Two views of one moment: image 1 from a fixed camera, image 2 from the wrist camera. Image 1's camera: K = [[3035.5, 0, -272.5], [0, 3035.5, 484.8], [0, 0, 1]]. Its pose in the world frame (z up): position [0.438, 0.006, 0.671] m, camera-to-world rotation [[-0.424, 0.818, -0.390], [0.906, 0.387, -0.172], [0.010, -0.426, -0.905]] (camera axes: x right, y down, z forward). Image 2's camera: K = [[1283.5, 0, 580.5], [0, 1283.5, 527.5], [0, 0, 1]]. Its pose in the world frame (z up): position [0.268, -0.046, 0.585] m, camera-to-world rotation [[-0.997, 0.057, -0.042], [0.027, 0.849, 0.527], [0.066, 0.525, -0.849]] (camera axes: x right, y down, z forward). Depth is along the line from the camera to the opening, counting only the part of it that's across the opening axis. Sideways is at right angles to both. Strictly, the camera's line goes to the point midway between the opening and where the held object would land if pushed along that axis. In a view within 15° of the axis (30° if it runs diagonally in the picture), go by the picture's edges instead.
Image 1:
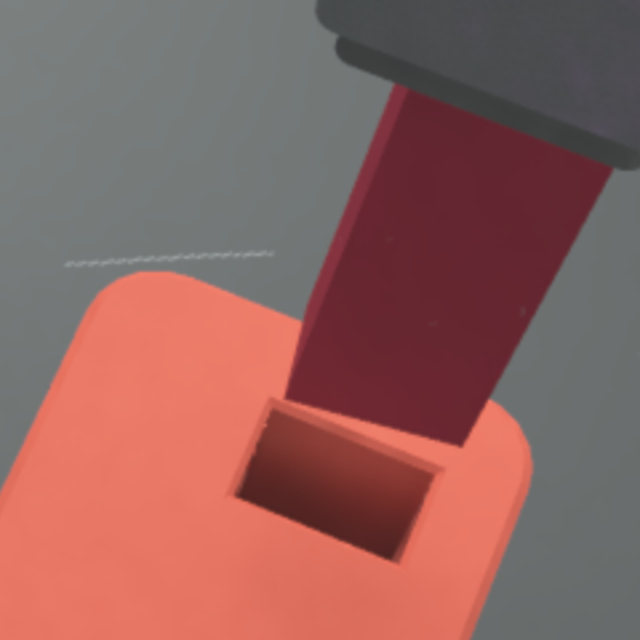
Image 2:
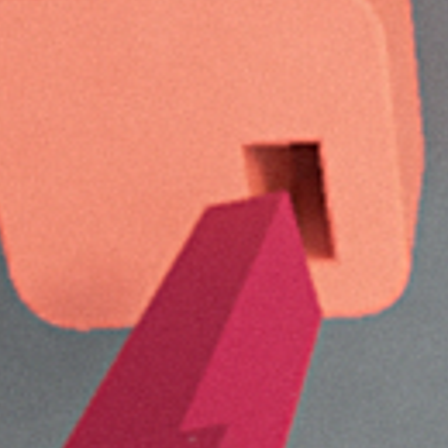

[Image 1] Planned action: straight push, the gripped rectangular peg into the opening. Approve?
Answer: Not yet. Turn the gripped rectangular peg 8° clockwise, as seen from its rear end. Then slide it straight in.
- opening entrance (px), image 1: (336, 482)
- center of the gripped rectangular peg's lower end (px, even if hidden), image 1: (381, 380)
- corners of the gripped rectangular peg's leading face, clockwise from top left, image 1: (312, 322), (468, 363), (451, 440), (293, 398)
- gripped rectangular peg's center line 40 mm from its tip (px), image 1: (487, 151)
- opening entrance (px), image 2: (288, 205)
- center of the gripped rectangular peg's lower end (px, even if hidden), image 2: (267, 258)
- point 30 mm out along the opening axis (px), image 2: (257, 282)
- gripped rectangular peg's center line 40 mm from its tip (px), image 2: (207, 400)
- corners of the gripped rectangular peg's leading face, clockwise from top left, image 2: (217, 208), (281, 196), (314, 305), (253, 316)
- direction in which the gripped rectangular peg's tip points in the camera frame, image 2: [-0.06, -0.53, 0.85]
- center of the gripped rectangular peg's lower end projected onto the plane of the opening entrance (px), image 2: (289, 205)
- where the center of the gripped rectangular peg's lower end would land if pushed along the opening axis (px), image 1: (336, 482)
